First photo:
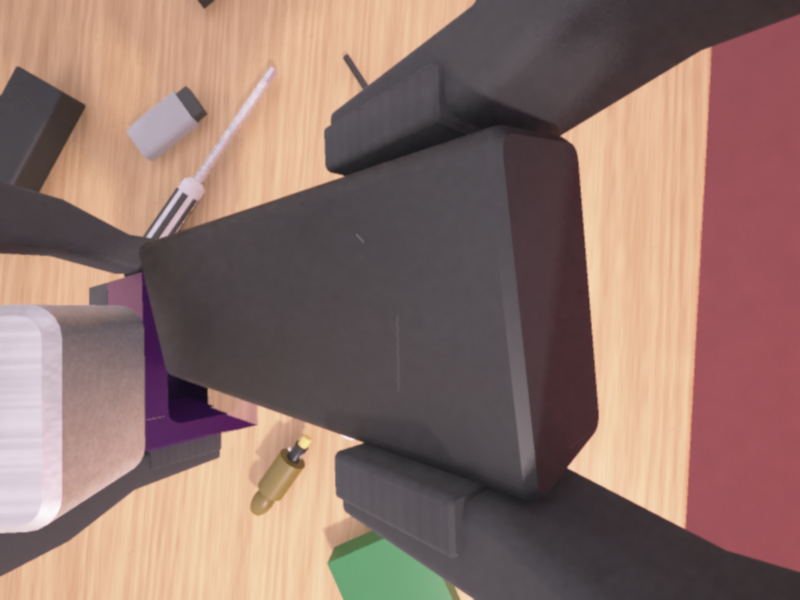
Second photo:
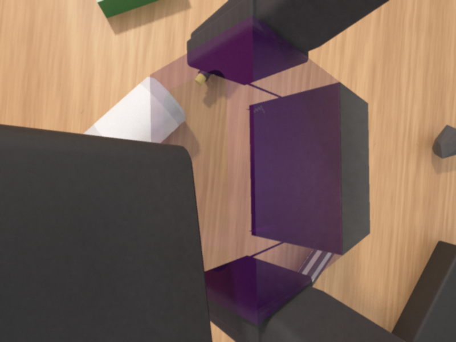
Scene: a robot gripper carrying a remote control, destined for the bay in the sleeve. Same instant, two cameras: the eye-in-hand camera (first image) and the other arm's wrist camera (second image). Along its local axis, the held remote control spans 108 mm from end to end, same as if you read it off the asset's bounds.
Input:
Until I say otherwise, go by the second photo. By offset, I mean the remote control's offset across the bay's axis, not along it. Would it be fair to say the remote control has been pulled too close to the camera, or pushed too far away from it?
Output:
pulled
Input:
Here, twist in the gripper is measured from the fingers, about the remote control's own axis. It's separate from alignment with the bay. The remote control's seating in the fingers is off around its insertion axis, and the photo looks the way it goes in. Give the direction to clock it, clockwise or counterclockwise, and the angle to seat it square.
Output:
clockwise, 11°
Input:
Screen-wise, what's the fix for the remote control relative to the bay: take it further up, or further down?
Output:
Take it further up on the screen.
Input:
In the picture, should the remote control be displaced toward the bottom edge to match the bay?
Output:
No
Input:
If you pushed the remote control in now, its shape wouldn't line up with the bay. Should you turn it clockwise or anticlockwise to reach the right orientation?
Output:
Turn it clockwise.
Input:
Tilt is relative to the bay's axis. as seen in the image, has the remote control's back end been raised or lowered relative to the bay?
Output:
it's been raised.
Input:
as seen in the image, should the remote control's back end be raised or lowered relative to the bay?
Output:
it should be lowered.
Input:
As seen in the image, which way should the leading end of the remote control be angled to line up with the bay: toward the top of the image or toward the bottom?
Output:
top
